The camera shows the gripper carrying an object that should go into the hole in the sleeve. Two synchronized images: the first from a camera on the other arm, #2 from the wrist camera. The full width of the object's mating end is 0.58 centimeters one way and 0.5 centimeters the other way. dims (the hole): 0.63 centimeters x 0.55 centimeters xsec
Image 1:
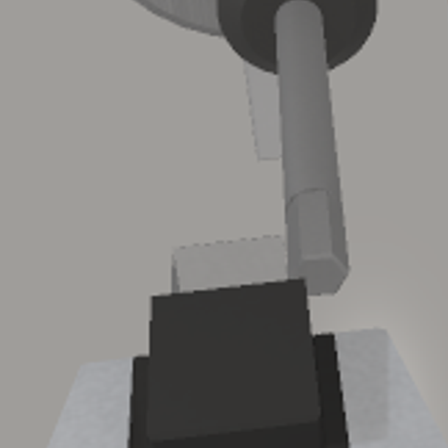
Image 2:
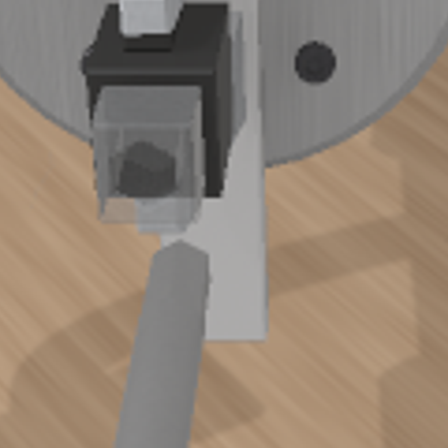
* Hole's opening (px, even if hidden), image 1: (233, 276)
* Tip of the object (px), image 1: (319, 277)
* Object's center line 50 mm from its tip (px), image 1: (298, 16)
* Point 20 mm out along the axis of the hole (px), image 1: (227, 150)
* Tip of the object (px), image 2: (182, 265)
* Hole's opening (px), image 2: (144, 176)
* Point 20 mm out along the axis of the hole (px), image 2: (116, 293)
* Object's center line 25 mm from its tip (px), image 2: (153, 432)
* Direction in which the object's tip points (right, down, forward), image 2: [0.07, -0.64, 0.77]
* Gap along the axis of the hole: 2 mm
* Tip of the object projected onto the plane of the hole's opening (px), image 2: (184, 253)
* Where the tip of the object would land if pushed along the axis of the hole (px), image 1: (321, 292)
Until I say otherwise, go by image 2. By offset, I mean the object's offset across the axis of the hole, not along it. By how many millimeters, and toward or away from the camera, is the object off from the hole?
7 mm away from the camera.
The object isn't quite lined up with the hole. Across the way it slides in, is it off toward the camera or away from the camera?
away
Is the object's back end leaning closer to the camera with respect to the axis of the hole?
No
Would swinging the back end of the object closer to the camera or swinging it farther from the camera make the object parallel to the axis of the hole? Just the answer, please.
Closer
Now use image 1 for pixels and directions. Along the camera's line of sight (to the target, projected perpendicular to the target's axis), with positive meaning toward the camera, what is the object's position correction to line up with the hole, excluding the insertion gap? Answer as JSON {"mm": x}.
{"mm": 3}
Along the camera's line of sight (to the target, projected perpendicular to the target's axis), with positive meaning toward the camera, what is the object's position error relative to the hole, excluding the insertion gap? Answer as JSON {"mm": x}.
{"mm": -3}
